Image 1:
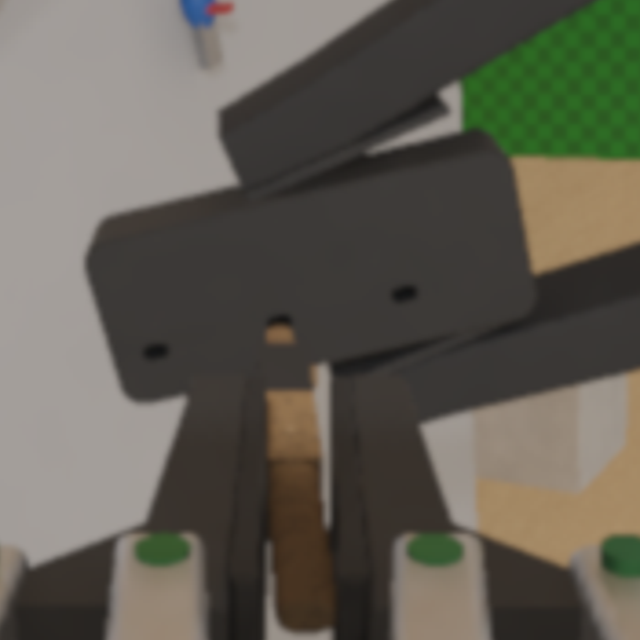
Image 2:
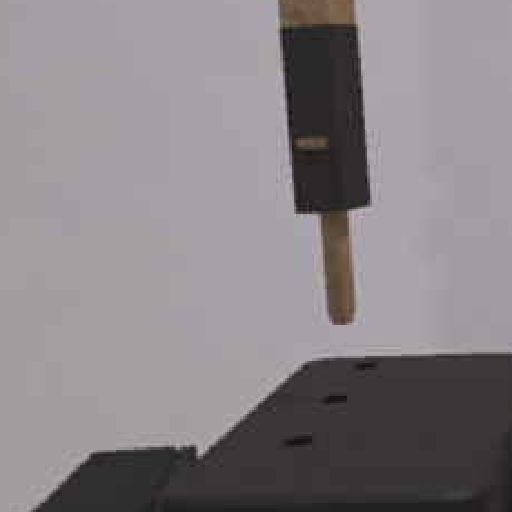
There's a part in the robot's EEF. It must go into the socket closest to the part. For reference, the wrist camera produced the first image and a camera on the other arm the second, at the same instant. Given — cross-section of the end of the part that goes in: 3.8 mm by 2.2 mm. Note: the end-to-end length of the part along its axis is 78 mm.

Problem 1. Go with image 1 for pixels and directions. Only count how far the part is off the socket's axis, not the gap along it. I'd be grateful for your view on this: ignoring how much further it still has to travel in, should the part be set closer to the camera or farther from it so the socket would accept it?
farther

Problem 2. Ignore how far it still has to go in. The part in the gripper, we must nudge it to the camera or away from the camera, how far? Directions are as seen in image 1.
Away from the camera, 1.2 mm.
